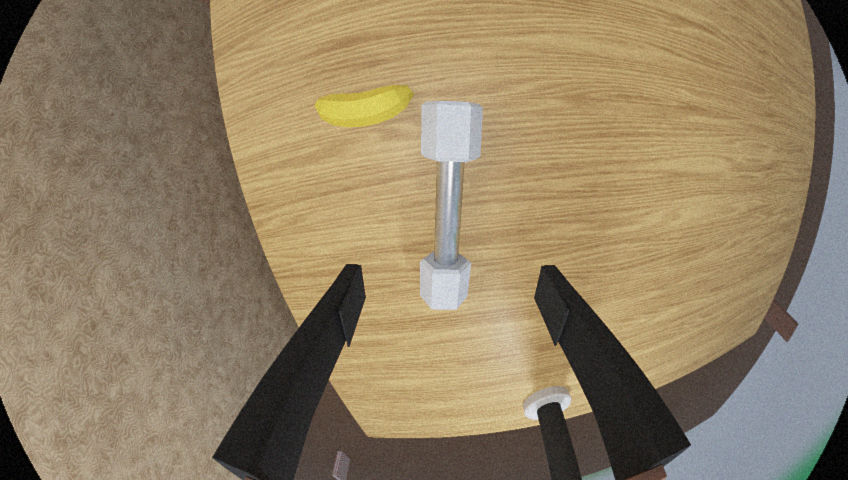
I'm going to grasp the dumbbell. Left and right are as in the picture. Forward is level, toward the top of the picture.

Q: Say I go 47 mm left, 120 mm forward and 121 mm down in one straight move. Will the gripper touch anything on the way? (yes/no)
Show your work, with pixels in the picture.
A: Path of the gripper's tip: [452, 283] to [394, 83]
Height above the table: 131 mm to 9 mm
After 131 mm, a finger hits the dumbbell at [472, 106].
Answer: yes
